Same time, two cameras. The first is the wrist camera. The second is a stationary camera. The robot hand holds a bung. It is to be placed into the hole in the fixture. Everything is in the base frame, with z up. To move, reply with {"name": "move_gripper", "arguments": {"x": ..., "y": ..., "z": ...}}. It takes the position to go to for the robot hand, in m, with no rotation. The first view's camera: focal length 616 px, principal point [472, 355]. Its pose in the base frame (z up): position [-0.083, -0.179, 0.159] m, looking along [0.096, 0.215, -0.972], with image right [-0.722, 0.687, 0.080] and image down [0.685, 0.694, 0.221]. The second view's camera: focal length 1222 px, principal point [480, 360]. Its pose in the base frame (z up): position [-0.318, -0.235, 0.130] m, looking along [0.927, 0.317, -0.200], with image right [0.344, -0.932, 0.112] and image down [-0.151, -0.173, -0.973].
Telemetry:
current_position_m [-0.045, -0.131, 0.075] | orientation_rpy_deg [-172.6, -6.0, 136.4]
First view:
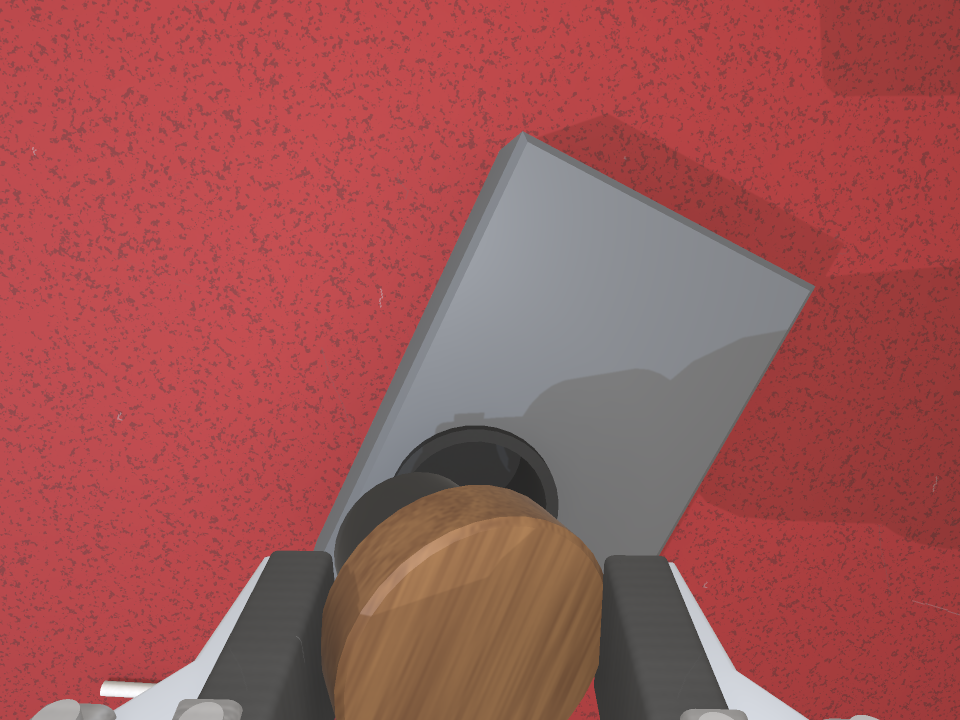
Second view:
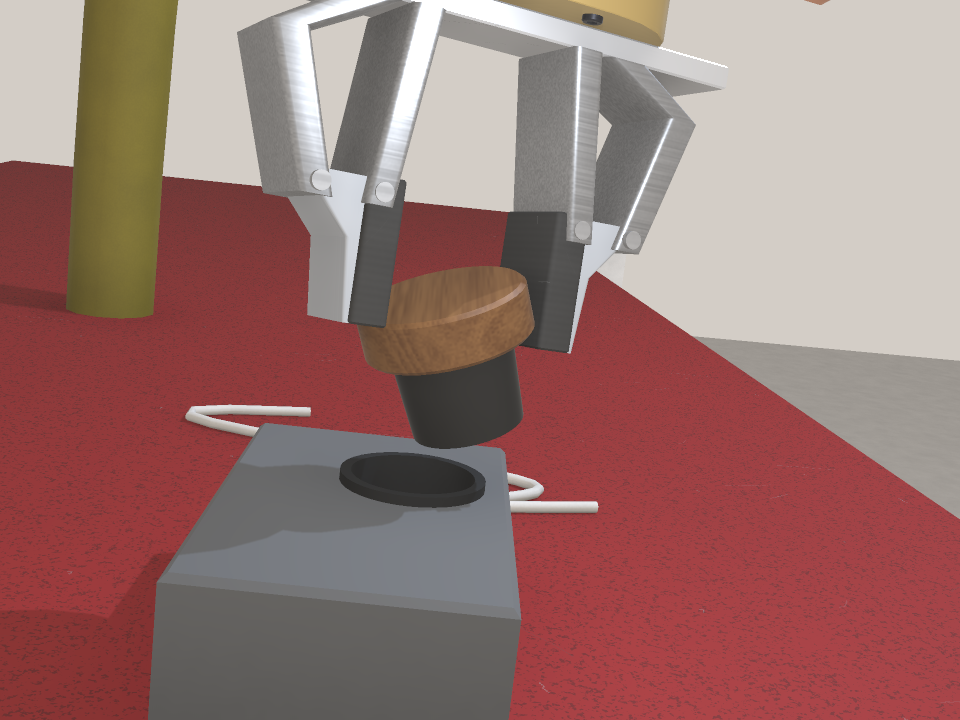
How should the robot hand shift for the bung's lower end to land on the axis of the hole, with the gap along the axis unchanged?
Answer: {"name": "move_gripper", "arguments": {"x": -0.054, "y": -0.121, "z": 0.075}}
